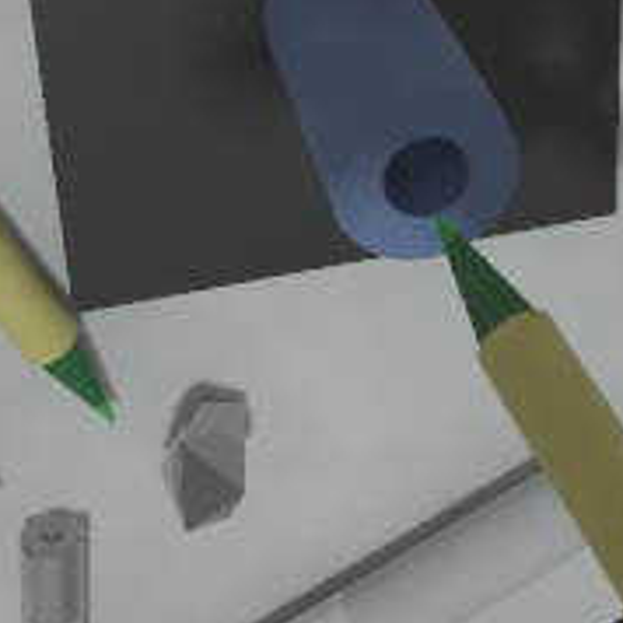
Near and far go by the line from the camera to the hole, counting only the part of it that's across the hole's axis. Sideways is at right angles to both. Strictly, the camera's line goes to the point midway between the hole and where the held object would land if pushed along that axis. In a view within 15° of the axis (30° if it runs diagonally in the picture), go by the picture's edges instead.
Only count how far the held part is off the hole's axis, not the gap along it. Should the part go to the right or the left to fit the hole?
It should go to the right.
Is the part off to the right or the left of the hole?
It's off to the left.
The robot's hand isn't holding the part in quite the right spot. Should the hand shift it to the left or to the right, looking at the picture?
It should shift it to the right.
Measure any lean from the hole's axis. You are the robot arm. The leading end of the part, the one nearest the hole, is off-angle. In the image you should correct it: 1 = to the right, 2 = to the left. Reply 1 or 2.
1
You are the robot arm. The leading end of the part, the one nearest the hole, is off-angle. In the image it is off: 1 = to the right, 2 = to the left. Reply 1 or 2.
2
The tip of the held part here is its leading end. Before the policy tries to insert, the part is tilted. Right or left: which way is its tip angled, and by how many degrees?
Left, 5 degrees
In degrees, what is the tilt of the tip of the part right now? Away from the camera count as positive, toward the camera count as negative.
-20°
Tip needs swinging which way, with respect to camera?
Away from the camera.
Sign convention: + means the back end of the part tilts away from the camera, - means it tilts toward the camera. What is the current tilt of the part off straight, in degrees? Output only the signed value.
+20
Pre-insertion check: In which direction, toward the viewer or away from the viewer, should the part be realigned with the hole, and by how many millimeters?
Away from the viewer, 3 mm
